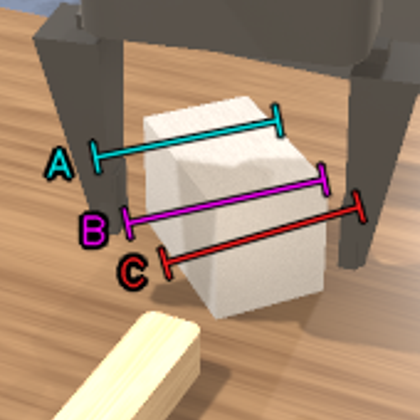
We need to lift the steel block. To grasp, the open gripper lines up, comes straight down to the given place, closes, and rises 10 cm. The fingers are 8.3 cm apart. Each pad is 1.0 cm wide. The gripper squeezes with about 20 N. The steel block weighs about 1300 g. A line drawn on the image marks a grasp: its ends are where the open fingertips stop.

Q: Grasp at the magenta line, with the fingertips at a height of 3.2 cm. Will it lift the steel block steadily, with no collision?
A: Yes.
